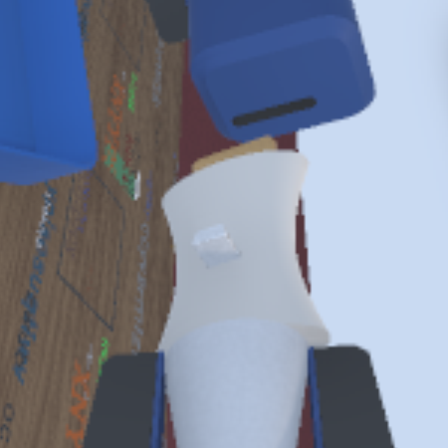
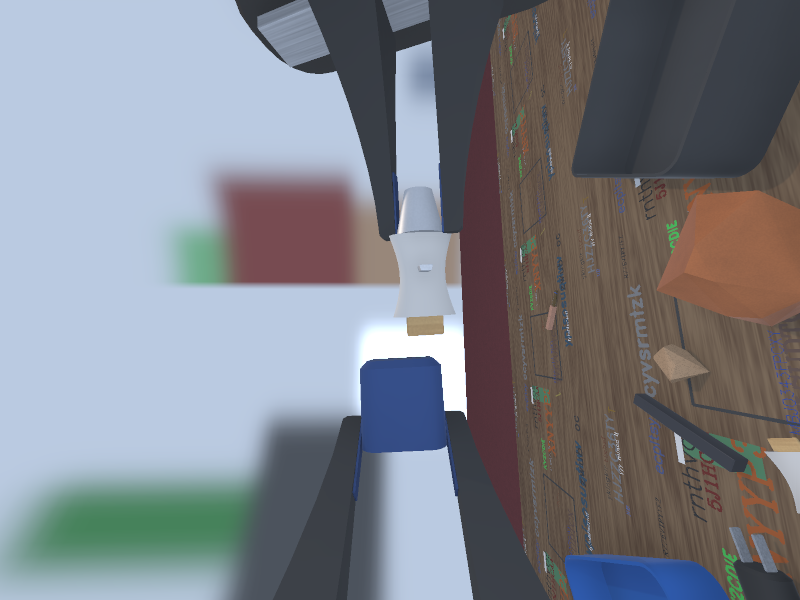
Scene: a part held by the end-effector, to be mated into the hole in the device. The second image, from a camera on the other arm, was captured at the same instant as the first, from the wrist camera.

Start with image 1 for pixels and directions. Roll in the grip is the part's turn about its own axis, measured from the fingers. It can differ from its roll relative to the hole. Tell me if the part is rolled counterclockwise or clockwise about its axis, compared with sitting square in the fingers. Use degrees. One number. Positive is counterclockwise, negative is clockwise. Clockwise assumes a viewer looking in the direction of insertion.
21.5
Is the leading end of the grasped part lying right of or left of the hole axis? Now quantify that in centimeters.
Left, 0.7 cm
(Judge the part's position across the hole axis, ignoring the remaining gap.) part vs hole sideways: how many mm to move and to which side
7 mm, right
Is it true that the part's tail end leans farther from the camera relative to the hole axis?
No
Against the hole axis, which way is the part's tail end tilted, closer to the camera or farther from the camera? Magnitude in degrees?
Closer, 8.2 degrees
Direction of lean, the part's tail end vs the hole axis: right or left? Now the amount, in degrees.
Left, 2.2 degrees
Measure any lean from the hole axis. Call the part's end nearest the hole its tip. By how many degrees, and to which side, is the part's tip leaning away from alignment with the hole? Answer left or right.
2.2 degrees, right
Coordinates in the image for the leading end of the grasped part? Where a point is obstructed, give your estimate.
(233, 152)
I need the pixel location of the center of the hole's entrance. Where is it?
(274, 112)
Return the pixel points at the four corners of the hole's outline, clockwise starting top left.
(230, 117), (314, 95), (317, 106), (235, 127)
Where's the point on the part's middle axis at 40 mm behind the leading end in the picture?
(236, 375)
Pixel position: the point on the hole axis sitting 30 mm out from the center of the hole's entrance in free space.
(294, 267)
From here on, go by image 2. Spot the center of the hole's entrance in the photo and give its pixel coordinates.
(408, 357)
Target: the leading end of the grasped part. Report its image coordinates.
(425, 334)
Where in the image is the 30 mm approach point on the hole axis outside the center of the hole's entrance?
(404, 281)
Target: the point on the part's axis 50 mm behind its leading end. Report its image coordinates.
(418, 204)
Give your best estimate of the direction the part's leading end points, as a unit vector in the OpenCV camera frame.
[0.05, 1.00, -0.01]
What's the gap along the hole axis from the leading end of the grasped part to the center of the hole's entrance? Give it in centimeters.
0.8 cm
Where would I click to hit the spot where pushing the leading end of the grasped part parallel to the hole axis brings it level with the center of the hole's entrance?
(427, 356)
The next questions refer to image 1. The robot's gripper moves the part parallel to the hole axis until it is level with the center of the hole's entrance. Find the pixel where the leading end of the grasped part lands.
(230, 115)
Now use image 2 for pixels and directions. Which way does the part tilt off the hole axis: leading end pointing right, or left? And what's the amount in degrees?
Left, 0.6 degrees
